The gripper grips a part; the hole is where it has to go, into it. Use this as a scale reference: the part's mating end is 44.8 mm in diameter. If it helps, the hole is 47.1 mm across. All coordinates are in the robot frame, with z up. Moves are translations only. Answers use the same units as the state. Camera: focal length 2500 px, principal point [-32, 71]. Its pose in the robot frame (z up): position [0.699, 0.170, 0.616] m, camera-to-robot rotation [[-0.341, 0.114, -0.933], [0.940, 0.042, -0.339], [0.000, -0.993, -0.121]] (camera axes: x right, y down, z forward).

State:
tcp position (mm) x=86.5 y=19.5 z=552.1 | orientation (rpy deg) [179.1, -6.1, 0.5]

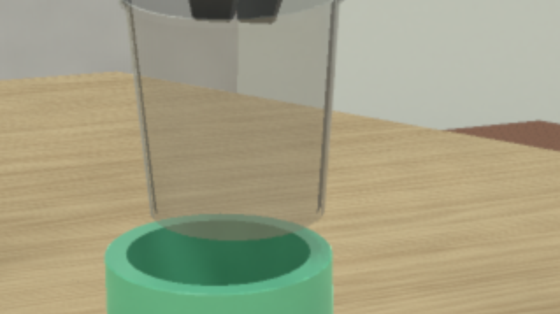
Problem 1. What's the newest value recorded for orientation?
[179.1, -6.1, 0.5]
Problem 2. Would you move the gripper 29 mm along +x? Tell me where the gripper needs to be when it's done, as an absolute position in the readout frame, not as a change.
x=115.5 y=19.5 z=552.1
